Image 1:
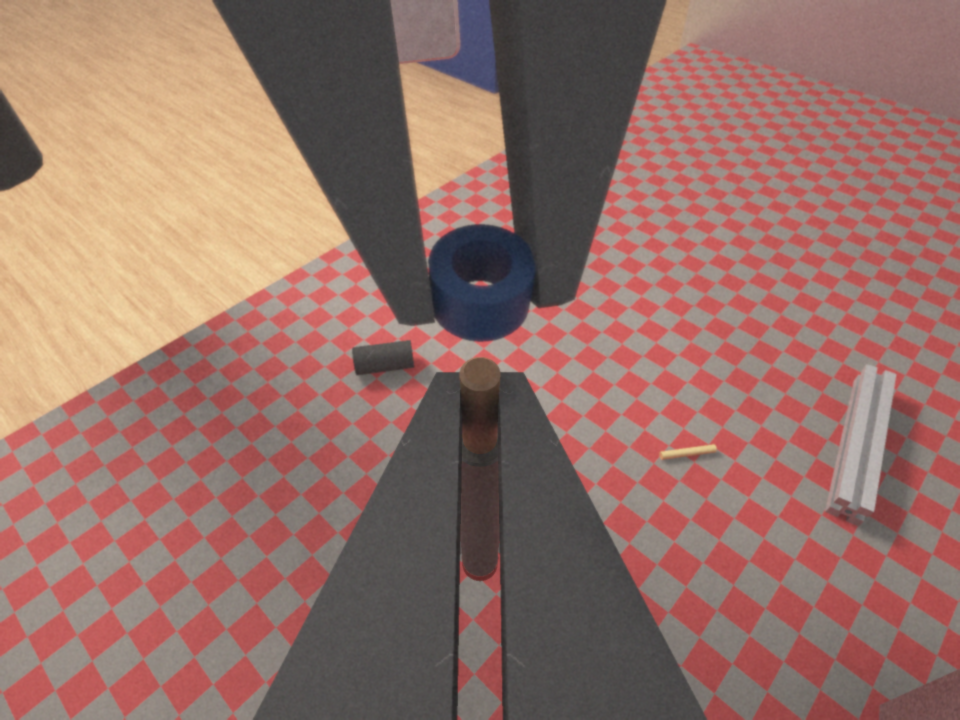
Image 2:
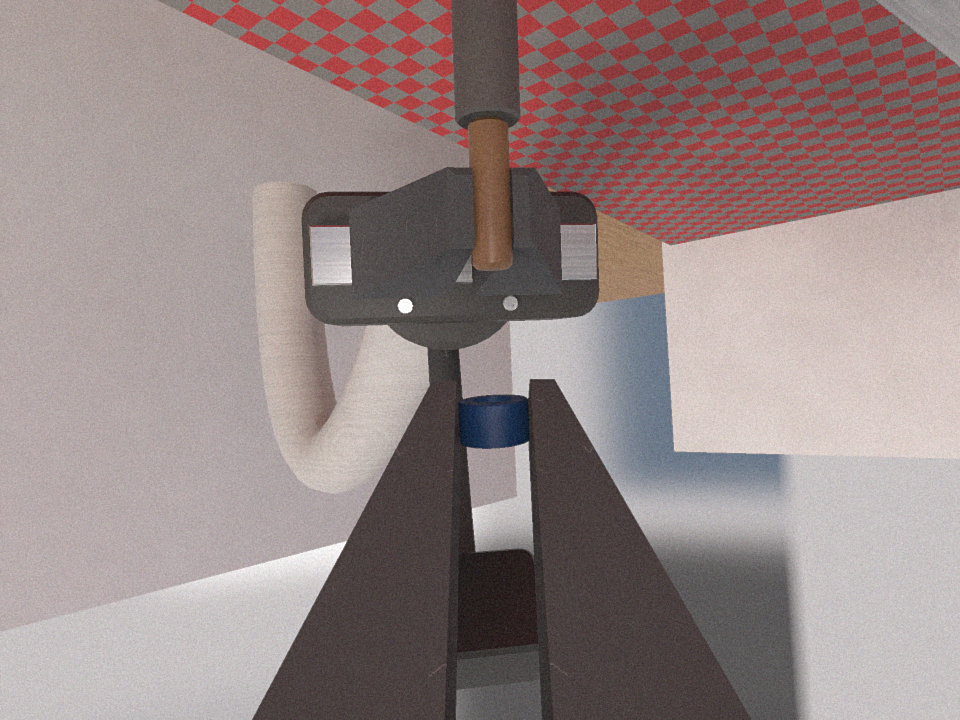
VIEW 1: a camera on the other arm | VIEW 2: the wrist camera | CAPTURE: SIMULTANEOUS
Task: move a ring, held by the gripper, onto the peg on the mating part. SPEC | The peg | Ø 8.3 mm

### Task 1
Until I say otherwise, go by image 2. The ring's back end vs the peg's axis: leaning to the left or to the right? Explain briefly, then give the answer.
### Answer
Leading end at [492, 399]
10 mm back along its center line: [495, 444]
If it were straight, that would be at [494, 444]
The difference has a component of 1.2 px to the right
At about 4.55 px/mm, that's 1.2 / 4.55 = 0.3 mm
Its back end leans asin(0.3 / 10) = 2° that way, so its leading end points to the left
=> right
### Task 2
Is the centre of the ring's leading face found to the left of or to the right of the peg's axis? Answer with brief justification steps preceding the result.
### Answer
Leading end at [492, 399], peg at [492, 269]
Gap along the axis ≈ 27.7 mm
Pushed straight on, it lands at [488, 272]
Its miss has a component of 4.4 px to the left
Scale that way ≈ 4.72 px/mm
Offset = 4.4 / 4.72 = 0.9 mm
=> left
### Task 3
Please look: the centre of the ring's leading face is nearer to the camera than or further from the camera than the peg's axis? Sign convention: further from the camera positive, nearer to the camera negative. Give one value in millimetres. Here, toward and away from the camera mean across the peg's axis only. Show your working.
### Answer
Image 2: leading end at [492, 399], peg at [492, 269]
Image 1: leading end at [480, 302], peg at [479, 371]
Let g be the gap along the axis, d the offset away from image 2's camera, and s the offset to the right in image 2
s ≈ -0.9 mm
In image 2 it looks 28.2 mm out along the axis: 0.99 g + 0.11 d = 28.2
In image 1 it looks 10.7 mm out along the axis: 0.56 g - 0.82 d + 0.14 s = 10.7
Solving: g = 27.8 mm, d = 5.8 mm
=> 5.8
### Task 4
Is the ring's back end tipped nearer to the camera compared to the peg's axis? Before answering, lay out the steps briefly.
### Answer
Leading end at [492, 399]
10 mm back along its center line: [495, 444]
If it were straight, that would be at [494, 444]
The difference has a component of 0.3 px further from the camera
At about 0.87 px/mm, that's 0.3 / 0.87 = 0.3 mm
Its back end leans asin(0.3 / 10) = 2° that way, so its leading end points nearer to the camera
=> no
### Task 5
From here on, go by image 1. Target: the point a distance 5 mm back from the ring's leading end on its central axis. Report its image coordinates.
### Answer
[481, 281]
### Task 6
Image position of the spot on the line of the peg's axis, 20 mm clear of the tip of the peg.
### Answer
[479, 306]
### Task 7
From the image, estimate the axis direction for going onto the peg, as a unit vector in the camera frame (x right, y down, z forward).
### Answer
[0.00, 0.57, 0.82]
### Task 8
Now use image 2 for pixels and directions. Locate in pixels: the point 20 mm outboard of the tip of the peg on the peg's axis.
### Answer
[495, 365]
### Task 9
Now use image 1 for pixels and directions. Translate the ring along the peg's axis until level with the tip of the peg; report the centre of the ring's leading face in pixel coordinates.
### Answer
[480, 395]
